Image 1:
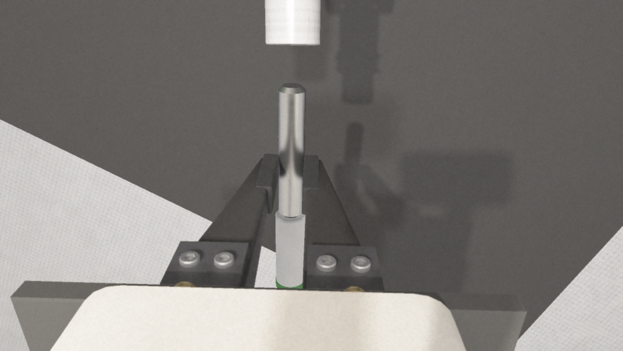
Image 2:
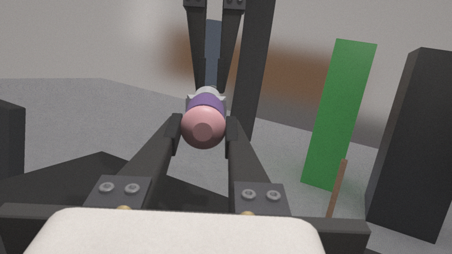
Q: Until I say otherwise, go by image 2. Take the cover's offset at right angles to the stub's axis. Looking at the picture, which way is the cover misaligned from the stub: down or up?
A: Down
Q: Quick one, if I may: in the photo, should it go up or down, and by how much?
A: Up, 1.8 mm
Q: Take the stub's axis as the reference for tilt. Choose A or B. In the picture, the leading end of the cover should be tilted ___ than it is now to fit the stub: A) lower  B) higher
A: A
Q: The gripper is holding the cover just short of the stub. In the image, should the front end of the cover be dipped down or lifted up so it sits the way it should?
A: down
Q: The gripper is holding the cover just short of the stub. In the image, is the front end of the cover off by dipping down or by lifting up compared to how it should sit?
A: up
